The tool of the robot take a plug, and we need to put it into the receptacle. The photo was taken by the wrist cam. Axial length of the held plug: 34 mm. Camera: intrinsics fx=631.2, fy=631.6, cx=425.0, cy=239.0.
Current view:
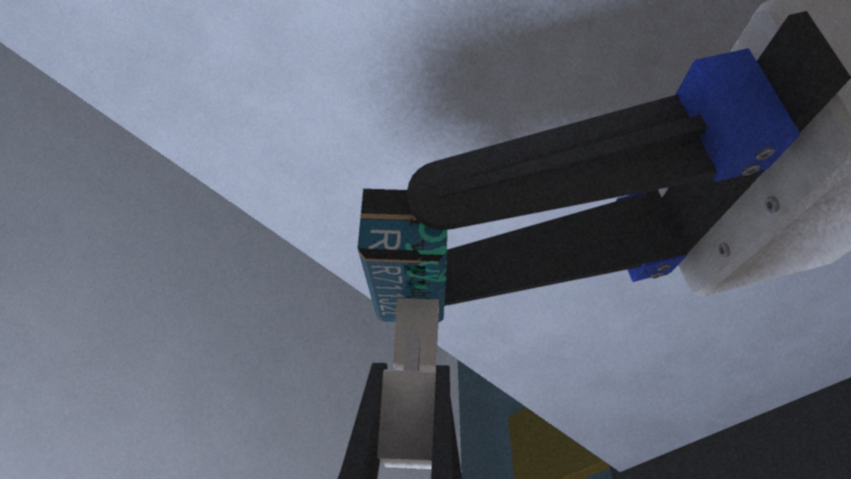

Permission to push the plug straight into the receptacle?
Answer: Yes. It's lined up and straight, so slide it straight in.
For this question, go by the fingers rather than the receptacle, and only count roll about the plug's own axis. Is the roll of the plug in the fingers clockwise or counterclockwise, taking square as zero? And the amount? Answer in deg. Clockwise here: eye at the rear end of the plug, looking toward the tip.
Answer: 0 degrees
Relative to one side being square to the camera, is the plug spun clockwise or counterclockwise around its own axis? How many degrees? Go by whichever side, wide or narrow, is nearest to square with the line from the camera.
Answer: Counterclockwise, 3 degrees
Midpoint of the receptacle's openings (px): (416, 277)
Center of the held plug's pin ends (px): (413, 334)
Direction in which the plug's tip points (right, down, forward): [0.04, -0.91, 0.41]
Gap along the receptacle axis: 16.8 mm
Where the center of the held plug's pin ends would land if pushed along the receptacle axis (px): (416, 277)
